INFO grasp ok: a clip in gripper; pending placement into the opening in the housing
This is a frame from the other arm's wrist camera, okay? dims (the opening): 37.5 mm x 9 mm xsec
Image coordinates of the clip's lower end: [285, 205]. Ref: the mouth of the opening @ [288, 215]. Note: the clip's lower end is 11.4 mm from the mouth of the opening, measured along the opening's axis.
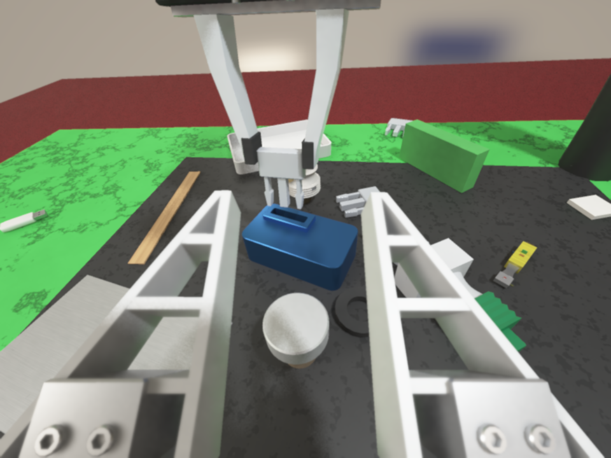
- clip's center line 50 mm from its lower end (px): [280, 152]
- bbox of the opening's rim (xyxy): [269, 207, 308, 223]
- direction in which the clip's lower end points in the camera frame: [0.03, 0.83, 0.56]
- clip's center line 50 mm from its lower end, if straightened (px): [278, 156]
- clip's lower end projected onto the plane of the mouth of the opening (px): [286, 214]
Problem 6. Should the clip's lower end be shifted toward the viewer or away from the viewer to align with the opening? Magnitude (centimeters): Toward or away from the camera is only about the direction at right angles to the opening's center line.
toward, 0.1 cm
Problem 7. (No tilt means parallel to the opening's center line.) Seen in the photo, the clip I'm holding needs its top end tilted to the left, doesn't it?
Yes
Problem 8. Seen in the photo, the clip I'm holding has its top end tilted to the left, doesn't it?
No
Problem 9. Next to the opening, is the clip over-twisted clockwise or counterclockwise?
counterclockwise
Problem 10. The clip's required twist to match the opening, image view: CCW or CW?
CW
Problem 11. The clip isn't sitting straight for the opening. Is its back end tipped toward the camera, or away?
Away
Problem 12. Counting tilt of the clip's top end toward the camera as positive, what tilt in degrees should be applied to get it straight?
9°
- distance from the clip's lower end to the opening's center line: 0.2 cm
